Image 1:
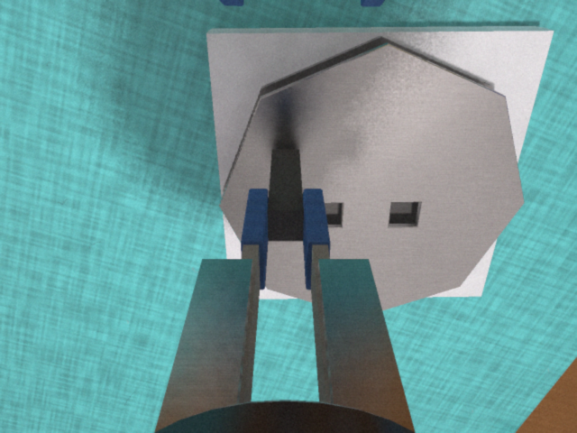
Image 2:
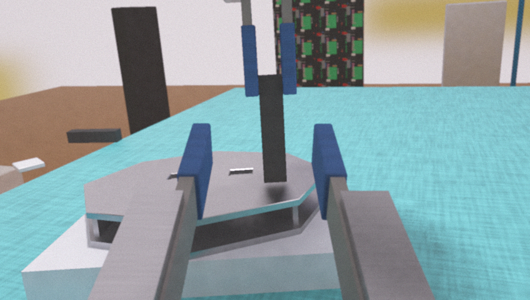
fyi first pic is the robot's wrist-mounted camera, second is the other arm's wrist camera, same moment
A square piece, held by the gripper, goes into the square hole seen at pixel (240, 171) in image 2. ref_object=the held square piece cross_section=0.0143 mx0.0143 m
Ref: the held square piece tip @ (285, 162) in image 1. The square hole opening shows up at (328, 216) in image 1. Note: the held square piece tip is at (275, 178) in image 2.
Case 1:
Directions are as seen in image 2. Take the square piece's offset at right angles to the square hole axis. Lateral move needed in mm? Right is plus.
-22.8 mm
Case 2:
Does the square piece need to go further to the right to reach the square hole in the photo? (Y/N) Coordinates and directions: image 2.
N
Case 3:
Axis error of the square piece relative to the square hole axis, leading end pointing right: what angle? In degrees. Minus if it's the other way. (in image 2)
0
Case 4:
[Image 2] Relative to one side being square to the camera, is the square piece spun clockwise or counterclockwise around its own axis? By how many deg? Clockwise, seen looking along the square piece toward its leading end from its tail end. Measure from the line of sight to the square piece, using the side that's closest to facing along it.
0 degrees
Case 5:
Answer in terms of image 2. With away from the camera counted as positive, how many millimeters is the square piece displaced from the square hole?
-35.8 mm
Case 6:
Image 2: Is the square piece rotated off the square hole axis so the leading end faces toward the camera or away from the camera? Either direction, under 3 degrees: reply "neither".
neither
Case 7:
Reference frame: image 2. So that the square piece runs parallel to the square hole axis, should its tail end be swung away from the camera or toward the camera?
away
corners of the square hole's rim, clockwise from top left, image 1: (313, 203), (343, 203), (341, 227), (313, 228)
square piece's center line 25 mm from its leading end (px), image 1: (285, 182)
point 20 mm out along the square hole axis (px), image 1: (331, 235)
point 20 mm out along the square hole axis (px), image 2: (238, 144)
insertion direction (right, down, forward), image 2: [0.06, 0.98, 0.21]
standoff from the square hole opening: 3.1 mm
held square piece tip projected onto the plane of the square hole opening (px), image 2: (275, 183)
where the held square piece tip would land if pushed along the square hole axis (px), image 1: (285, 159)
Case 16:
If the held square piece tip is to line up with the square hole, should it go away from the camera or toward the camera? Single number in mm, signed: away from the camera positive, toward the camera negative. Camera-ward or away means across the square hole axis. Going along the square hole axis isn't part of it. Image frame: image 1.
37.4
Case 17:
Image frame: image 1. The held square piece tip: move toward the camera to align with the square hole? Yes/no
no
